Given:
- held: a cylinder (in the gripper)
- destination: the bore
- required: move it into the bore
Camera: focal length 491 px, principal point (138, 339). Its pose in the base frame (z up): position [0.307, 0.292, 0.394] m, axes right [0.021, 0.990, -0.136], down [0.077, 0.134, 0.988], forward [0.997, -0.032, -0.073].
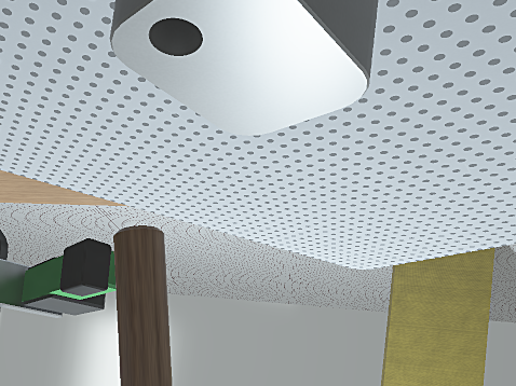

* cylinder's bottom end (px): (138, 231)
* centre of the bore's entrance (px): (175, 38)
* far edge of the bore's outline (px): (172, 55)
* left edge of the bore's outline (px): (148, 33)
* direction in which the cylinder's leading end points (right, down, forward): [-0.05, -1.00, 0.05]
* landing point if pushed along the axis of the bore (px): (164, 47)
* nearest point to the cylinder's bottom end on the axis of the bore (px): (149, 227)

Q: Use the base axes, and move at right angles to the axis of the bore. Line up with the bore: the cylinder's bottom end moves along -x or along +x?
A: -x

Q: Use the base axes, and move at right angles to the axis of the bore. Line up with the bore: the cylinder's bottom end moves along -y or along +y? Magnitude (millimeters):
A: 2.5 mm +y

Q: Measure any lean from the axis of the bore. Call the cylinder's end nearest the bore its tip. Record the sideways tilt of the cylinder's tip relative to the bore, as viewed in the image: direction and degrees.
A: Left, 11°

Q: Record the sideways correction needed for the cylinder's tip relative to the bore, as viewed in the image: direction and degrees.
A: Right, 11°

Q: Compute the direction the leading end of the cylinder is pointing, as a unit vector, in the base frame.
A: [-0.03, -0.18, -0.98]

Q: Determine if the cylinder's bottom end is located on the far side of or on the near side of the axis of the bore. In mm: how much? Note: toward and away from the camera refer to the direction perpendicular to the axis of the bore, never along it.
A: 4.0 mm to the far side

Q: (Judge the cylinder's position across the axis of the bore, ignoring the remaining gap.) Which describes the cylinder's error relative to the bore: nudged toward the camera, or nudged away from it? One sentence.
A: It's nudged away from the camera.

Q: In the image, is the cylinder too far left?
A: Yes

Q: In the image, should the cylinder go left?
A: No

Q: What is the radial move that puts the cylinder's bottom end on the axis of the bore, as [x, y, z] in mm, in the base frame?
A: [-3.8, 2.5, 0.0]
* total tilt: 11°
